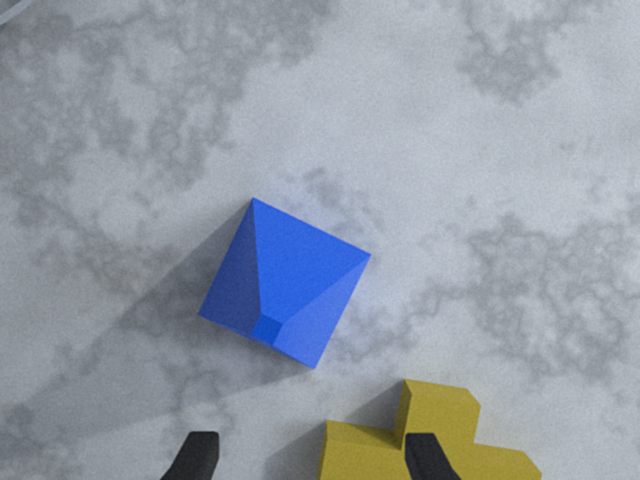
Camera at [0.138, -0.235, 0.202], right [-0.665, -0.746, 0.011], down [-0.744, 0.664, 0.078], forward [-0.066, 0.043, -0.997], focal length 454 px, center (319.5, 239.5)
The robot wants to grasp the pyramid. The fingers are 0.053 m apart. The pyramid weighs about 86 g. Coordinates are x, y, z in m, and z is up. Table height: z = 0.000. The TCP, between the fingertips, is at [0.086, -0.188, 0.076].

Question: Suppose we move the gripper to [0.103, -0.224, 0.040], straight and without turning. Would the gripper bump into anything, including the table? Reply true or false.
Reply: true
